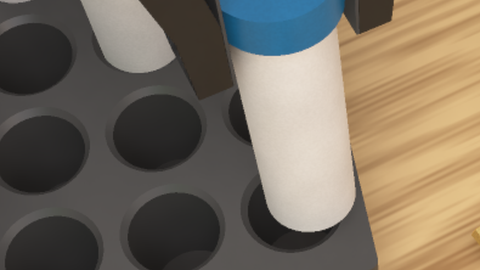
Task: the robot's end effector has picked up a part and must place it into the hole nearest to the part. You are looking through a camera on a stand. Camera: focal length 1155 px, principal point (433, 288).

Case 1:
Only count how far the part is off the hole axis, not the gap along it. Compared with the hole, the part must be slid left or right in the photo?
Left
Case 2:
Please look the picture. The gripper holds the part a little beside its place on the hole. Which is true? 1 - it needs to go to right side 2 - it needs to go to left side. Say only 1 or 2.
2
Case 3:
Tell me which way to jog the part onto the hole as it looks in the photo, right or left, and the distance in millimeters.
Left, 6 millimeters
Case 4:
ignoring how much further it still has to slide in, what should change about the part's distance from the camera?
make it closer
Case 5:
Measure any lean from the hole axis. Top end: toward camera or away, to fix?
toward
